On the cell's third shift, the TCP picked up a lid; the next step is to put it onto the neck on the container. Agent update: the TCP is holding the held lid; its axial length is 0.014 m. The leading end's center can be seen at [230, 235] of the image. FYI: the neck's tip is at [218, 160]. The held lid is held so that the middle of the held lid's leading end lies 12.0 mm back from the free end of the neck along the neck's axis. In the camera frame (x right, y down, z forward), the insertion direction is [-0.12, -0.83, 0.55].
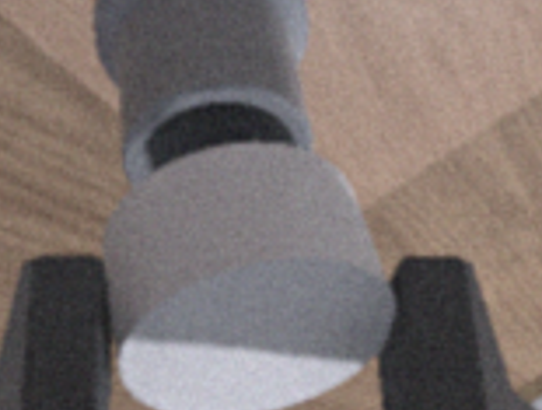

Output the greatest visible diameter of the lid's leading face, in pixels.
258

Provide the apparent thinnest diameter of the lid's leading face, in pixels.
162

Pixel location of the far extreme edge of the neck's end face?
[226, 217]

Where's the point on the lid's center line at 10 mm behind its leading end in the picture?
[251, 315]

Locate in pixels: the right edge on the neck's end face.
[310, 148]

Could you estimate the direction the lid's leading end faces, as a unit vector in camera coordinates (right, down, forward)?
[-0.22, -0.80, 0.56]

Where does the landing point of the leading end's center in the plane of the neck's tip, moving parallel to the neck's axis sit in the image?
[219, 148]

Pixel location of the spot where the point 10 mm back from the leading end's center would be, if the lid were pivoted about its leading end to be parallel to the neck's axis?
[241, 318]

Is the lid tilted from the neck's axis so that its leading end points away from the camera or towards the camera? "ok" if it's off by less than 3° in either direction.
ok

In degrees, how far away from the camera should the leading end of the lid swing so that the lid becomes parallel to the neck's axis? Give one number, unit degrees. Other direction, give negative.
-1

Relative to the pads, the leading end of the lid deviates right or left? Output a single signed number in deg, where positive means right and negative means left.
-10

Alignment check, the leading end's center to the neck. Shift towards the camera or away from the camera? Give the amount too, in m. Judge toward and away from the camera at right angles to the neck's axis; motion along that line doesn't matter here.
0.002 m away

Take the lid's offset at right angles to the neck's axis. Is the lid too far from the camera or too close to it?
Too close to the camera, by 2 mm.

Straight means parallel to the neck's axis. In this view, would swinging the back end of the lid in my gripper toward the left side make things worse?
No

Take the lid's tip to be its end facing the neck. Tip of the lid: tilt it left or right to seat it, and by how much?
Right by 6°

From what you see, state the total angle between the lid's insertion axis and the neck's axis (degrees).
6
